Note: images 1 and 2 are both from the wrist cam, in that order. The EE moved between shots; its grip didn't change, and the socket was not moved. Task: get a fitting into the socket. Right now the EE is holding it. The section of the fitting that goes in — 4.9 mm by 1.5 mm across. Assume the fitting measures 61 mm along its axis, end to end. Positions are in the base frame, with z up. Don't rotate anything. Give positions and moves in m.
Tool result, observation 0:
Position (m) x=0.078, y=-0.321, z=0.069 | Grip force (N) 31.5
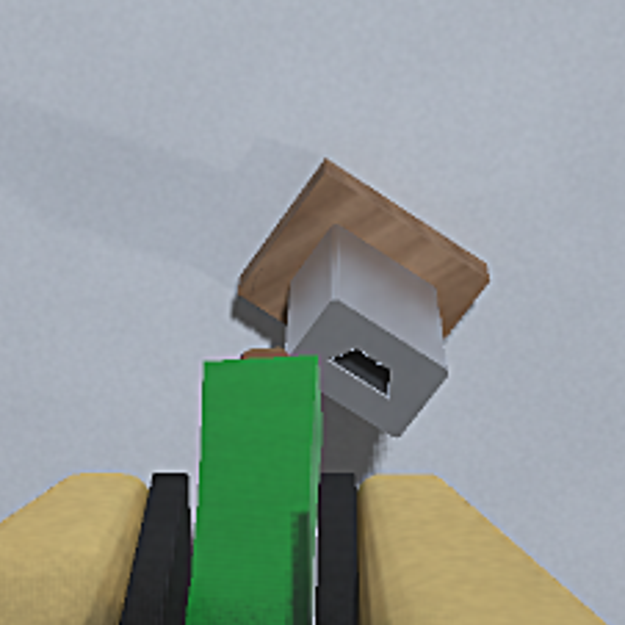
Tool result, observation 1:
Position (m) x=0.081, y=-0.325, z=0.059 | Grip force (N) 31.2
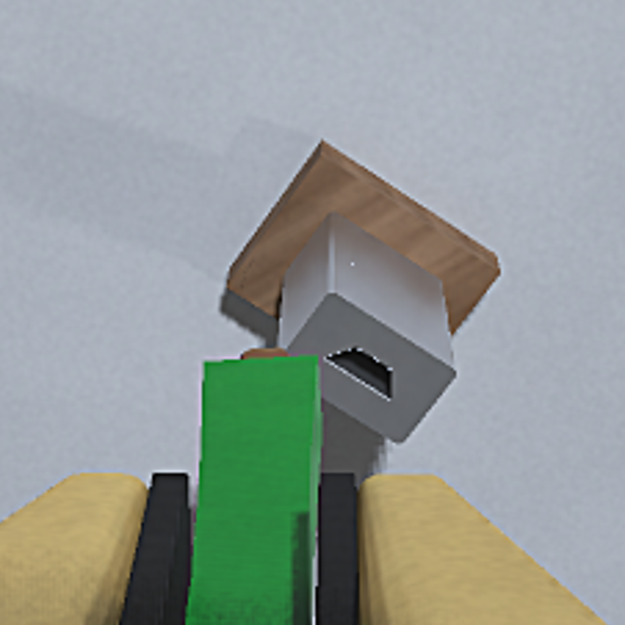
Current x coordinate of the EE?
0.081

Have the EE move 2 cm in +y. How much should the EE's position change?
x=0.000, y=0.020, z=0.000

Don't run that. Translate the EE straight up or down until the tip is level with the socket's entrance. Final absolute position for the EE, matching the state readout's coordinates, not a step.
x=0.081, y=-0.325, z=0.054
